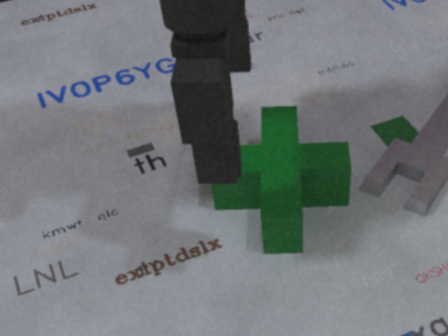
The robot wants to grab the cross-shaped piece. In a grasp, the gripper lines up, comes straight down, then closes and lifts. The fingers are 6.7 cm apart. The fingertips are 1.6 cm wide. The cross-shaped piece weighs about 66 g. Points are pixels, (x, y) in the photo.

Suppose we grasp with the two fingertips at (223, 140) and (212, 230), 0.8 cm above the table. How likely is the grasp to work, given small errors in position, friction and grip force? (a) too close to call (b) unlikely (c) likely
c
